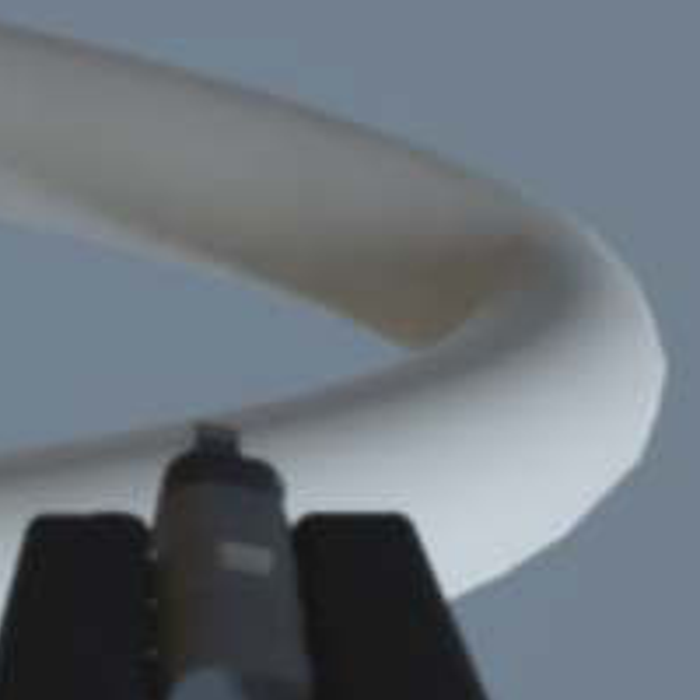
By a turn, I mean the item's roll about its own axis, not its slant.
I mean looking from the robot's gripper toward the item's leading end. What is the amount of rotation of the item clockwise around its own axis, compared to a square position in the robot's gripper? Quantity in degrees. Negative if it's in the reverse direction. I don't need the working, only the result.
12
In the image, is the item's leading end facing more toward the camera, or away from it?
away
